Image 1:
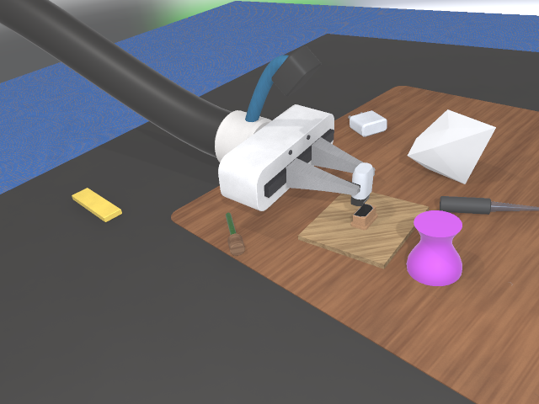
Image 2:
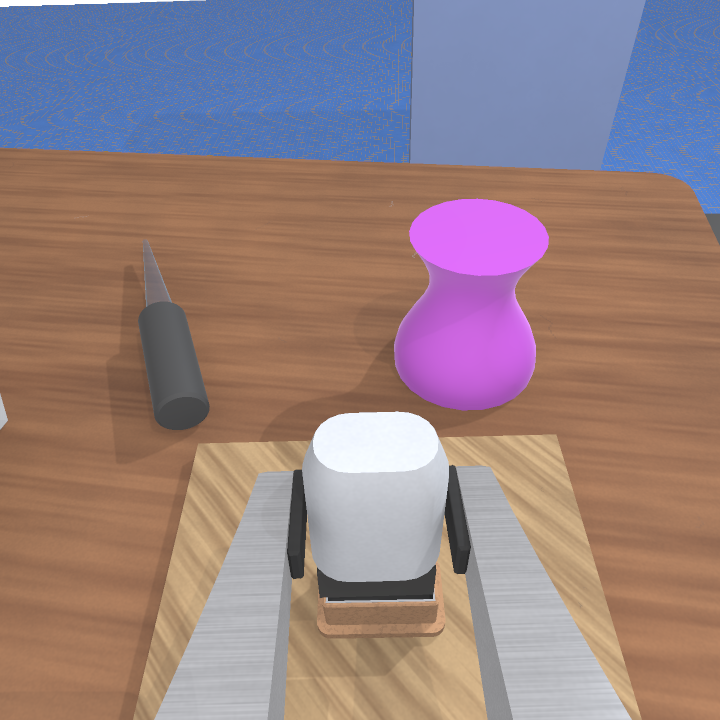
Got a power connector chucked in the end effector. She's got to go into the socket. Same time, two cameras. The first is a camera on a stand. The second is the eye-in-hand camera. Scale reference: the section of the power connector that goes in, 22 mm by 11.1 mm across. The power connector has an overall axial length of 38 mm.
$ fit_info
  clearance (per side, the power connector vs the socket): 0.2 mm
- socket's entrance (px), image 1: (364, 210)
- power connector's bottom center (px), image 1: (360, 200)
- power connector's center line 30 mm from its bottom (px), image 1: (362, 175)
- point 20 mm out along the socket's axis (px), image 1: (364, 193)
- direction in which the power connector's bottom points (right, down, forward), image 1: [0.04, 0.79, 0.62]
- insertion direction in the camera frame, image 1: [0.11, 0.83, 0.55]
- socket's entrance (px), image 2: (379, 574)
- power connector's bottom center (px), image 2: (375, 570)
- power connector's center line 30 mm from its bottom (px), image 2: (375, 473)
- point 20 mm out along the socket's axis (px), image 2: (378, 528)
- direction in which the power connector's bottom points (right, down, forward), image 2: [0.02, 0.78, 0.63]
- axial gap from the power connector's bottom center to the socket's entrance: 11 mm
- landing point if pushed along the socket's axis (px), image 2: (376, 593)
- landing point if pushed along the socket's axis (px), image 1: (360, 209)
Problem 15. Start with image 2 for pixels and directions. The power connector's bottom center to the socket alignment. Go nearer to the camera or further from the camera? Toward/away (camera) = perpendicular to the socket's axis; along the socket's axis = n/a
further
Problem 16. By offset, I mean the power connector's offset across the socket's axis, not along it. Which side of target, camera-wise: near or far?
Near.
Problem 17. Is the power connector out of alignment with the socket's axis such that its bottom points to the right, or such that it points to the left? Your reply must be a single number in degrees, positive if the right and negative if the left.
-1
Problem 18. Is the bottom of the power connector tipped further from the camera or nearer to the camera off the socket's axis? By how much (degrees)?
nearer, 6 degrees
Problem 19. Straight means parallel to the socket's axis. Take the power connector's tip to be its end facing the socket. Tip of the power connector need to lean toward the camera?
No
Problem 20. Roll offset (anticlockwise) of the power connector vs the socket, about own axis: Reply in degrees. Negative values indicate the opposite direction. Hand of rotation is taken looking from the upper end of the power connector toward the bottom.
1
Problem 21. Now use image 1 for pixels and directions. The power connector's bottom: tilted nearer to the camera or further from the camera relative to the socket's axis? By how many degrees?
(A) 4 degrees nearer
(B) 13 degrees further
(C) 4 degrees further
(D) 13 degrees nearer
C
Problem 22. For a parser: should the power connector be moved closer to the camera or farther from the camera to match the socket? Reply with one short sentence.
It should be moved closer to the camera.
